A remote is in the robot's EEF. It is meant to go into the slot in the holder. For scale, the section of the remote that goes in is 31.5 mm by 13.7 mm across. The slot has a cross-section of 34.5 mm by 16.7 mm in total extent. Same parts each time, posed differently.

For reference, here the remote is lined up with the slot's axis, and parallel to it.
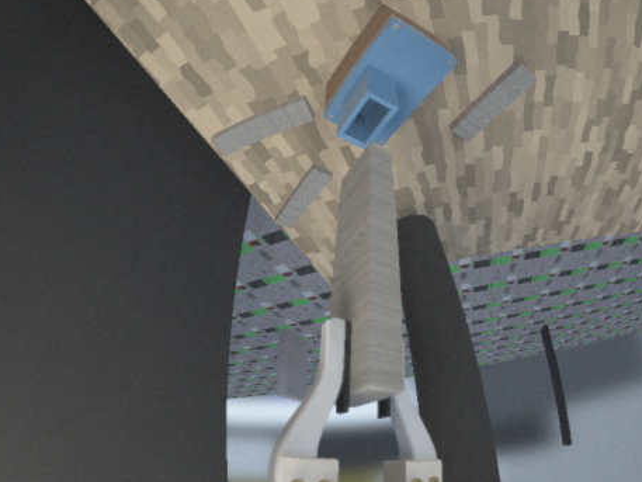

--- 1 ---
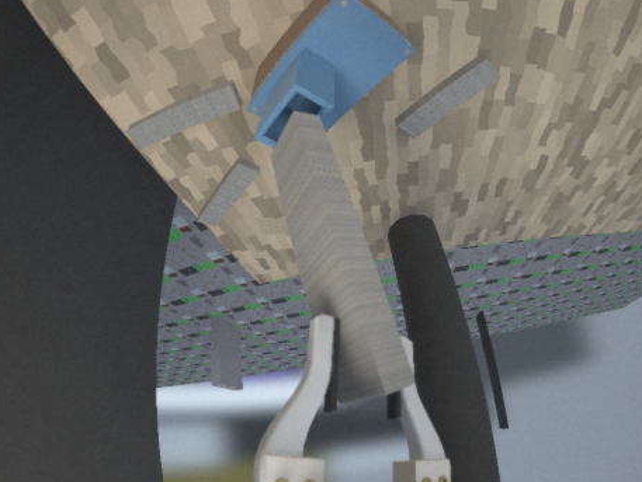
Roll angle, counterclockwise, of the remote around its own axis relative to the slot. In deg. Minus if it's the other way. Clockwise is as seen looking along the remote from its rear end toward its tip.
11
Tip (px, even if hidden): (293, 134)

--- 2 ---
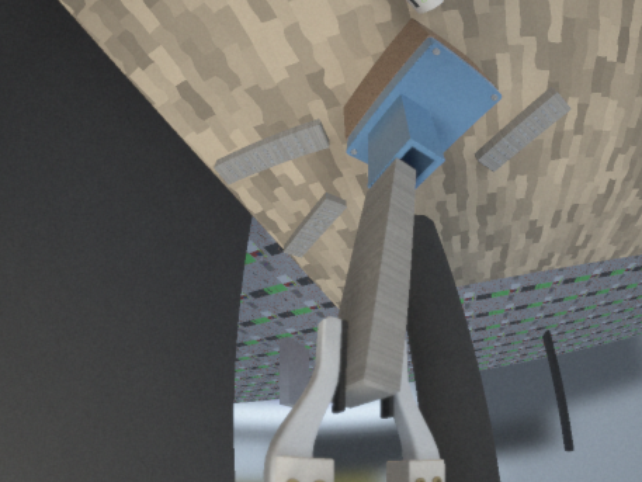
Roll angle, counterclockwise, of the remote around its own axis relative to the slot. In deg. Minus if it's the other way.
0
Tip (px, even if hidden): (390, 180)

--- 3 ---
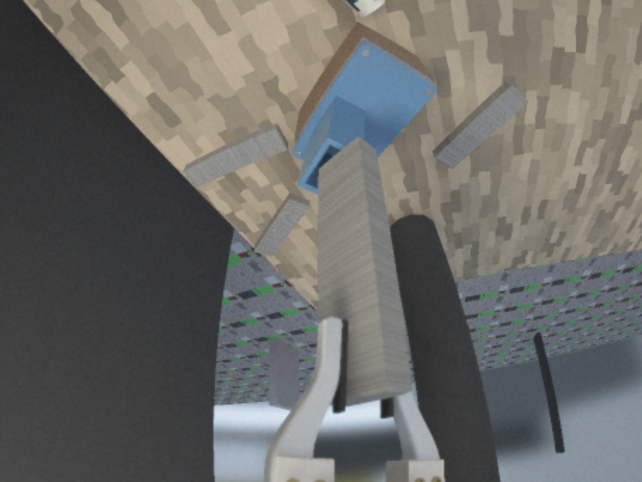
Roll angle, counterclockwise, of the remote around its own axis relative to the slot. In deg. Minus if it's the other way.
-14
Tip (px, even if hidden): (346, 158)

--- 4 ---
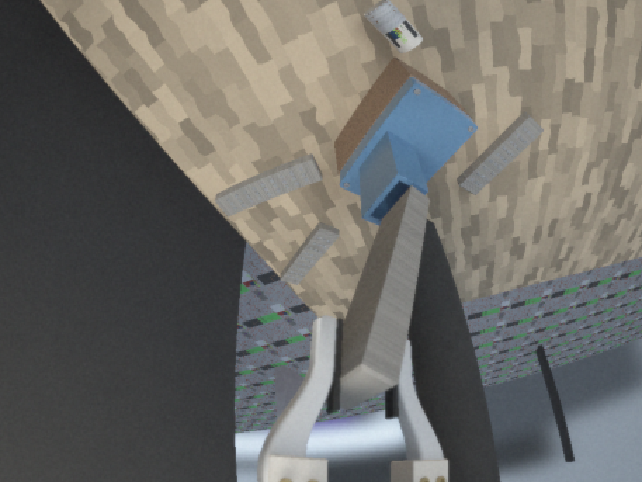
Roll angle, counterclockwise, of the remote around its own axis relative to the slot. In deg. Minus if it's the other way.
0
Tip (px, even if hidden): (405, 208)

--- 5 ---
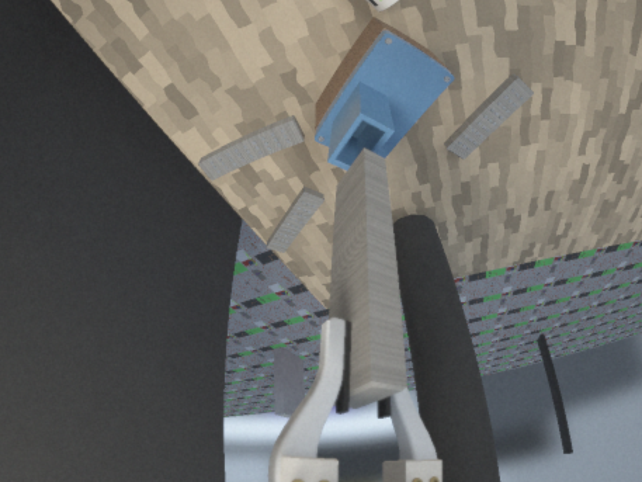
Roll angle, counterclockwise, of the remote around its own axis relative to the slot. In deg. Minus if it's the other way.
0
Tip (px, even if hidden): (359, 171)
